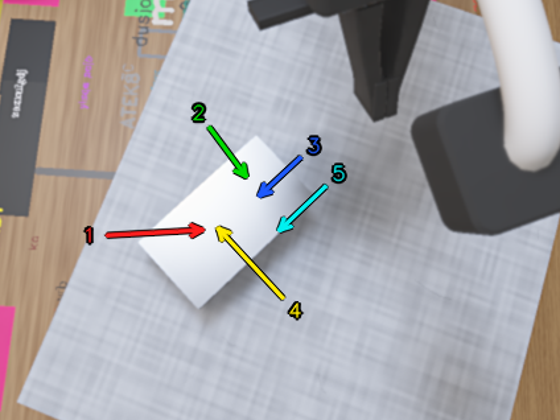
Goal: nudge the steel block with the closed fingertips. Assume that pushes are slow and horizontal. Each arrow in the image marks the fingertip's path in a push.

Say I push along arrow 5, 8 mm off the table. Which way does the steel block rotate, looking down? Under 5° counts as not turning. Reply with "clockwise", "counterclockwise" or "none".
clockwise
